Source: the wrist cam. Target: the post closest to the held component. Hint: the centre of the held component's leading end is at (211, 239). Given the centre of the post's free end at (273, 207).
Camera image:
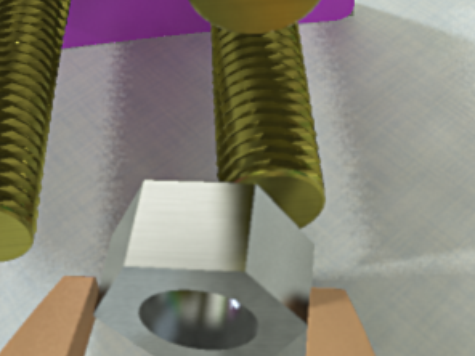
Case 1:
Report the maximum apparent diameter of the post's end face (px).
100 px

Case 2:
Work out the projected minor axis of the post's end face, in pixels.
59 px

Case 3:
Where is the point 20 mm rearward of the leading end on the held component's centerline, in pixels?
(198, 320)

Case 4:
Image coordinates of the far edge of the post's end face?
(274, 235)

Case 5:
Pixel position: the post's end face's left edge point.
(223, 211)

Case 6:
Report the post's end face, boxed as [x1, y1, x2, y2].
[223, 175, 322, 236]

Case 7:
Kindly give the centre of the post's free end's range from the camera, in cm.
16.1 cm

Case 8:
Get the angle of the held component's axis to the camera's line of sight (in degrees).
55.1 degrees

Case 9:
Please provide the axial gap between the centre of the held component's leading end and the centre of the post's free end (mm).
5.3 mm

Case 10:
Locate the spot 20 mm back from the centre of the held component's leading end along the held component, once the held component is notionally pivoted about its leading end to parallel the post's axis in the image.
(215, 321)

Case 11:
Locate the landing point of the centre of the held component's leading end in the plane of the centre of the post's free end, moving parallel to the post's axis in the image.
(209, 219)

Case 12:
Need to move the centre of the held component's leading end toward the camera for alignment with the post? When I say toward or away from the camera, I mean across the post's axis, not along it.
Yes

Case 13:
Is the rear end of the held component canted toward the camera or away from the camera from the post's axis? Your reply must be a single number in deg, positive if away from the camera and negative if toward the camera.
-1.6

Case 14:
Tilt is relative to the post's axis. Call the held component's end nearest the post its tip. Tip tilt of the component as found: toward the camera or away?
As found, the tip is tilted 1.6° away from the camera.

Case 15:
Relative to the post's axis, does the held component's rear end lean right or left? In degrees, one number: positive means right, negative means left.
-9.8

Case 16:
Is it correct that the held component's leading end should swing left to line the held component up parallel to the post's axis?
Yes

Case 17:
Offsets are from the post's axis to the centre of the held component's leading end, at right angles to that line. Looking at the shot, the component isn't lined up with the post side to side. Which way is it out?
Left

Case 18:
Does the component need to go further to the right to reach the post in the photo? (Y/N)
Y

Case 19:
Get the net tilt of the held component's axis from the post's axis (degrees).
9.9 degrees
